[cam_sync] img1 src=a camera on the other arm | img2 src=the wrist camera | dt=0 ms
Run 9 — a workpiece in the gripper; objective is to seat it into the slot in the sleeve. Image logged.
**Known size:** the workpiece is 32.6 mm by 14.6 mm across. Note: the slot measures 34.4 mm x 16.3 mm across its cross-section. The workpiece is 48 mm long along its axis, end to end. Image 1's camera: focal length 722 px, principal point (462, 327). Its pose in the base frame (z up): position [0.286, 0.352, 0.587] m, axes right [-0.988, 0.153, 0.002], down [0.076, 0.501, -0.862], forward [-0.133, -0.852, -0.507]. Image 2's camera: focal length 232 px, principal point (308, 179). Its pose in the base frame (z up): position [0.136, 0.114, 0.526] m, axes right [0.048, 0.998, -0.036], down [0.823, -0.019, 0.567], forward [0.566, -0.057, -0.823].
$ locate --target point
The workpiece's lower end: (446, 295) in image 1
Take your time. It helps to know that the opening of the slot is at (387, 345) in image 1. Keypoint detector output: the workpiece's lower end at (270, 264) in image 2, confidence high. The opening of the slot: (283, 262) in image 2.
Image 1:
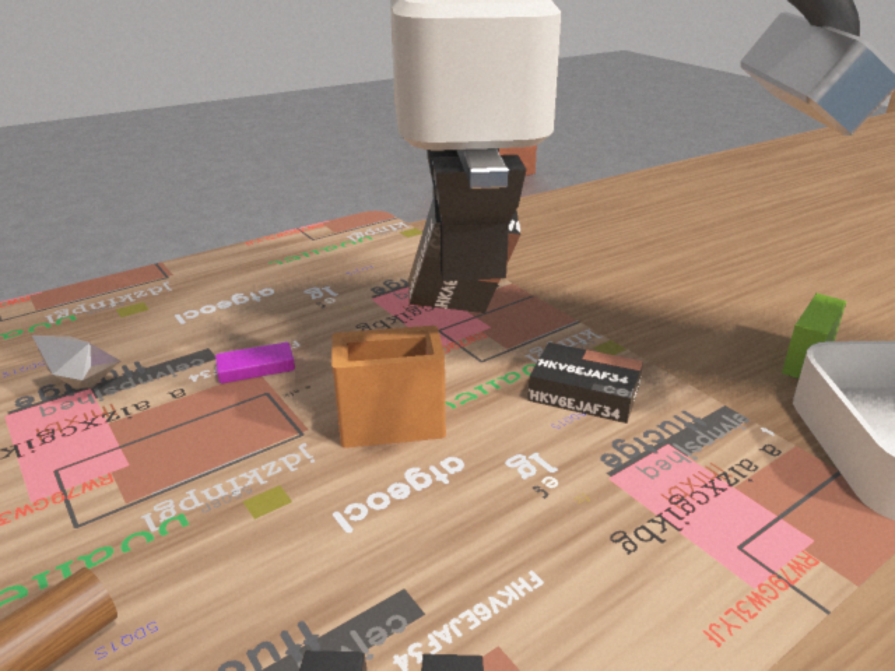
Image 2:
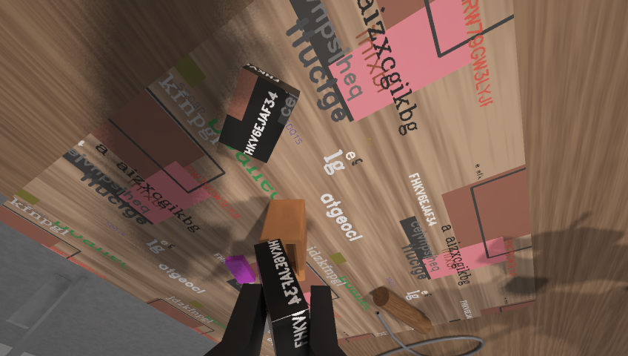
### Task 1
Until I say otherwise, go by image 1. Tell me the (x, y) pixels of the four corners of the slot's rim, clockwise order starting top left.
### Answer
(346, 338), (425, 332), (429, 352), (347, 359)

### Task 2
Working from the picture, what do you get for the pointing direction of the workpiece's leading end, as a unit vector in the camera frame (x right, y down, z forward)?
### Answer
[-0.26, 0.60, 0.76]

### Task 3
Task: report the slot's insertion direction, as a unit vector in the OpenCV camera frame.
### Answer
[0.00, 0.86, 0.51]

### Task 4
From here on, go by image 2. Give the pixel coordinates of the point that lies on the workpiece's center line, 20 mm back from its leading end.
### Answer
(278, 291)

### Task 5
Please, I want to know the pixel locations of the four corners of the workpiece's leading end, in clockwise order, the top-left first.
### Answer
(253, 244), (279, 238), (284, 282), (261, 289)

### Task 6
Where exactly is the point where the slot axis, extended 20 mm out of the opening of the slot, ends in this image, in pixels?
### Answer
(279, 288)

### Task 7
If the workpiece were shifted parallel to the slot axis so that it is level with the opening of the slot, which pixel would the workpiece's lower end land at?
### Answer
(275, 236)

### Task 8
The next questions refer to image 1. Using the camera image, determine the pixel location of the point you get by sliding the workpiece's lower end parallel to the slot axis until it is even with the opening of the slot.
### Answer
(447, 338)

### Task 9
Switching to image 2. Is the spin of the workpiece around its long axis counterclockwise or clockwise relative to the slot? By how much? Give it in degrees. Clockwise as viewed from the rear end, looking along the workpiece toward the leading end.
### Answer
2 degrees clockwise

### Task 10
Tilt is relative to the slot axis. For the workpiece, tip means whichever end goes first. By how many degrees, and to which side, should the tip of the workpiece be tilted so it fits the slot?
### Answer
19° to the right

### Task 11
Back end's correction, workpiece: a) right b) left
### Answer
b

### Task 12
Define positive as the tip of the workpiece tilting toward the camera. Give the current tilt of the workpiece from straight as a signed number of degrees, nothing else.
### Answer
-17

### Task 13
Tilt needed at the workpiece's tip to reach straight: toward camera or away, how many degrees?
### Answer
Toward, 17°

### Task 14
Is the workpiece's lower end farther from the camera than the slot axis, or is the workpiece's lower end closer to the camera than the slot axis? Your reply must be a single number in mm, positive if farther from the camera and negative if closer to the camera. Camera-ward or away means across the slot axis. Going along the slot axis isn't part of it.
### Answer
-25.1

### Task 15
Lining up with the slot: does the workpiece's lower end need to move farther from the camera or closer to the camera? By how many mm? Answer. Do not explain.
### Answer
25.1 mm farther
